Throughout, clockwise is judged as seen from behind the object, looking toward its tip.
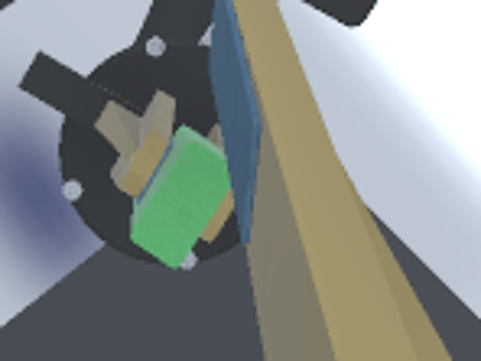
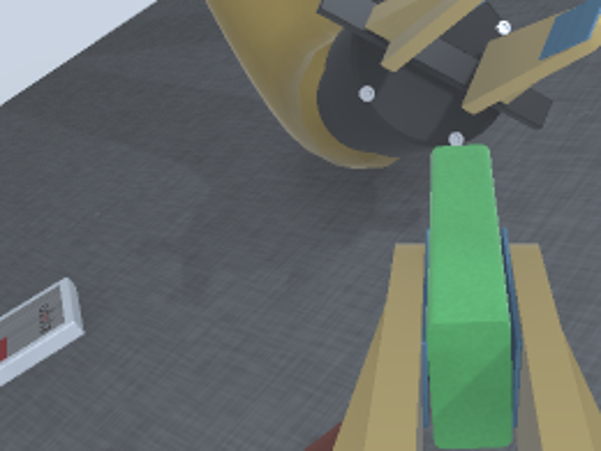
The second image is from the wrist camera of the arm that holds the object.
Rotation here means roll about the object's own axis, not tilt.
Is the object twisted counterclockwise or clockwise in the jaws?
Counterclockwise

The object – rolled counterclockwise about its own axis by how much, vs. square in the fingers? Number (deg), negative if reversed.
3
